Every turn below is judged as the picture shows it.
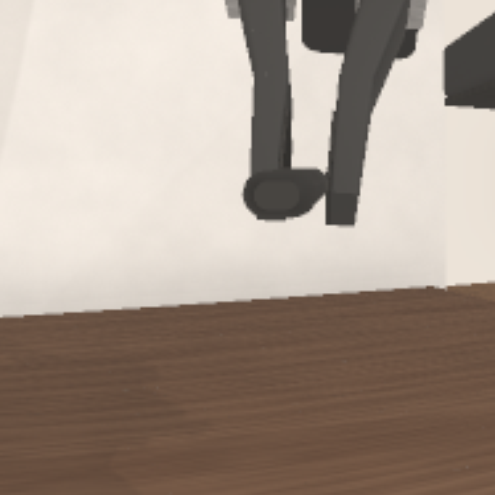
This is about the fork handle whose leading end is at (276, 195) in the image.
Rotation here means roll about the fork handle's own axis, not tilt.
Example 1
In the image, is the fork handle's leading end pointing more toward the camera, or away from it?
toward
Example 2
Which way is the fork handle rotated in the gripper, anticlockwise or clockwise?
anticlockwise
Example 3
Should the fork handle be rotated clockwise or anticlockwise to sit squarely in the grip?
clockwise
